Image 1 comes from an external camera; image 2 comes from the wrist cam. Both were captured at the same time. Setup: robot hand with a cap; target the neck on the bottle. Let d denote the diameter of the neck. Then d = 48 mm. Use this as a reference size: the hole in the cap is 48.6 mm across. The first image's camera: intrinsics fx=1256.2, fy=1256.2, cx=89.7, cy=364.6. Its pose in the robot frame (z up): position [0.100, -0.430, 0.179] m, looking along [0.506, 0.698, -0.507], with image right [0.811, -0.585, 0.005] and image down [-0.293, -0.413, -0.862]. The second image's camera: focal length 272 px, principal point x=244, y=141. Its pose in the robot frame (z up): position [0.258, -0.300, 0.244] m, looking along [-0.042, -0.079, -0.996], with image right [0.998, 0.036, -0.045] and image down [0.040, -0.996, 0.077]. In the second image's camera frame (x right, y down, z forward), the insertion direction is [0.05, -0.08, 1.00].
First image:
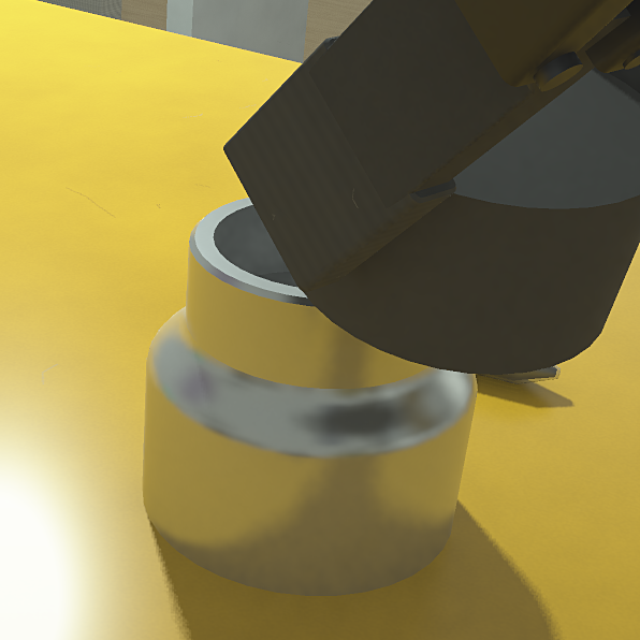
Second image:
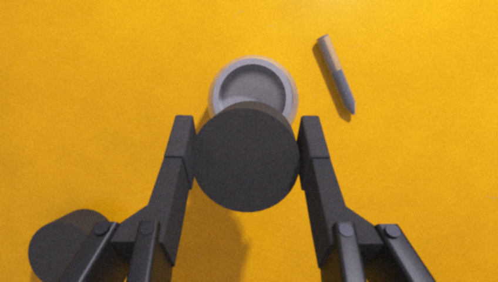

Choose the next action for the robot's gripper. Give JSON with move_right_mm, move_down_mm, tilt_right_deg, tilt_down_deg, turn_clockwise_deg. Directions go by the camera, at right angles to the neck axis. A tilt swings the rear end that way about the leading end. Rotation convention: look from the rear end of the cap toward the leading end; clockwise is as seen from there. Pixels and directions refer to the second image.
{"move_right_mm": 1.1, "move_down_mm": -27.3, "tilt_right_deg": 4, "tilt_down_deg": -10, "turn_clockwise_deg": 0}
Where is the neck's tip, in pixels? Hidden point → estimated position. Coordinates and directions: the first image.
x=322, y=241
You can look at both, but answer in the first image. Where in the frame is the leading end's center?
x=445, y=271
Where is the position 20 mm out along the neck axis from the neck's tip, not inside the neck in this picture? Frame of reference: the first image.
x=334, y=135
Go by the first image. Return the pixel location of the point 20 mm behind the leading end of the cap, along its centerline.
x=477, y=165
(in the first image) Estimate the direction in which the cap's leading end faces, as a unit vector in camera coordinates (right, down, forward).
[-0.06, 0.75, 0.65]
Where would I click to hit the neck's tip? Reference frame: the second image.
x=252, y=98
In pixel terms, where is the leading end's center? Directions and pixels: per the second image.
x=249, y=145
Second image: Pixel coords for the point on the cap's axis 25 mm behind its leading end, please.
x=245, y=159
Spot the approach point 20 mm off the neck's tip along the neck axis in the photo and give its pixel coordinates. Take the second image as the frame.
x=251, y=95
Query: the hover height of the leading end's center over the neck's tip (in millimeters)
5 mm
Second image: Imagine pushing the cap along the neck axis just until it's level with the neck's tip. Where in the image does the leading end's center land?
x=250, y=145
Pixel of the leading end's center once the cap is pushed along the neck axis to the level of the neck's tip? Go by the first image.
x=440, y=298
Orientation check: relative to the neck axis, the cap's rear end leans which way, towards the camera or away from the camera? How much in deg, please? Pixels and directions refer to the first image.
Towards, 9°
